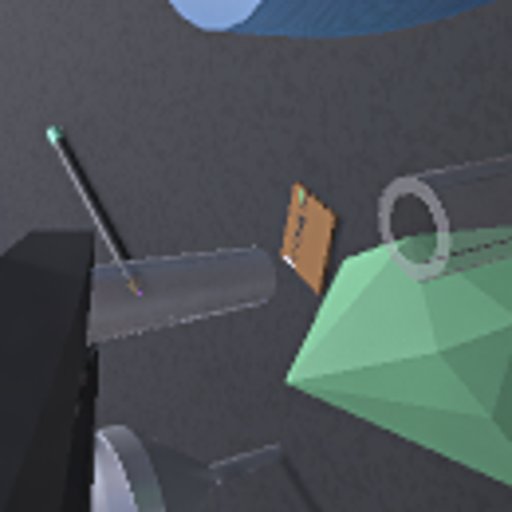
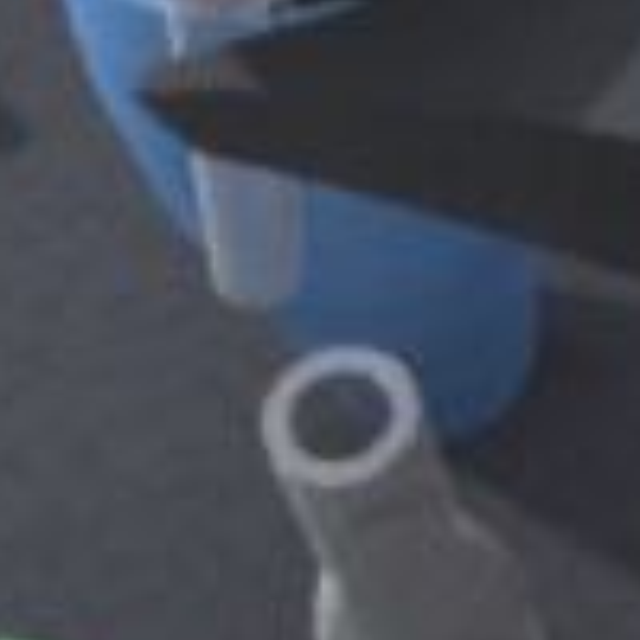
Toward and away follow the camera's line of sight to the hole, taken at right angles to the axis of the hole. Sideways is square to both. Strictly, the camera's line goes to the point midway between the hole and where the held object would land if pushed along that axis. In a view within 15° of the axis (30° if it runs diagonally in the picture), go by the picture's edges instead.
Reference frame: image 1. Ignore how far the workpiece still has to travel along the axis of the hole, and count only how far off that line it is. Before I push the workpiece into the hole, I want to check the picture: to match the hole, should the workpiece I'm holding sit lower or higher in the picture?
higher
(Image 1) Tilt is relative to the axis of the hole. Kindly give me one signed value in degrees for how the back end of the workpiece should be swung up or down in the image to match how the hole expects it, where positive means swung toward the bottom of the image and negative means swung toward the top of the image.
+3°
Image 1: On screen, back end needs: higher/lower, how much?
Lower, 3°
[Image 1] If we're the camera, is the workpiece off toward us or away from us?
away from us
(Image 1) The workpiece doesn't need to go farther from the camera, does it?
No, it doesn't.
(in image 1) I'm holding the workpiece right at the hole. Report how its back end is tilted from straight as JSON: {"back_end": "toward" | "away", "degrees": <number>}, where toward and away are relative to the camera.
{"back_end": "toward", "degrees": 10}
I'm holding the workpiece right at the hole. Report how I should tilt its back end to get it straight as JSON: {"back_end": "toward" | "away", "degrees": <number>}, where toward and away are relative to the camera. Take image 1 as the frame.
{"back_end": "away", "degrees": 10}
